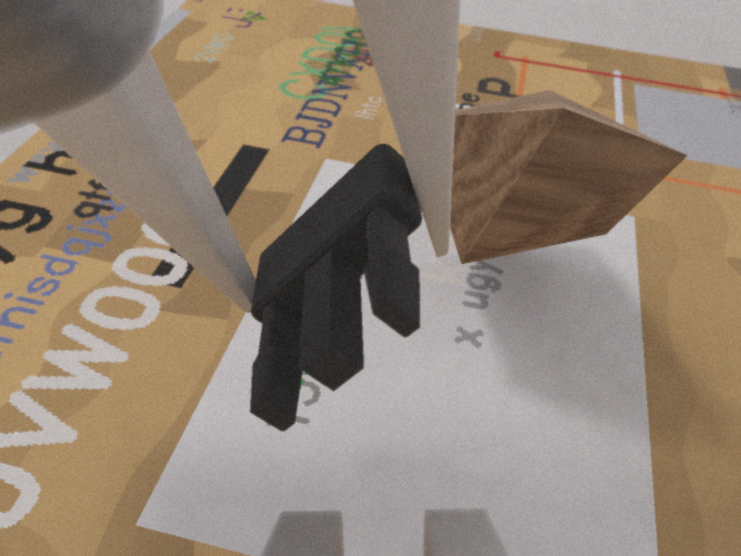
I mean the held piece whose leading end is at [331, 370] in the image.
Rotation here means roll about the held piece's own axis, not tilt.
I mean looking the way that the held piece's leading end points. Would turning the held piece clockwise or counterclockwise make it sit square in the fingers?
Counterclockwise
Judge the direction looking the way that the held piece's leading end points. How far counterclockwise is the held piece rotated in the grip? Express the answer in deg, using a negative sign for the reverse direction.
-27
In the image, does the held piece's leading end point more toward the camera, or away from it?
Toward
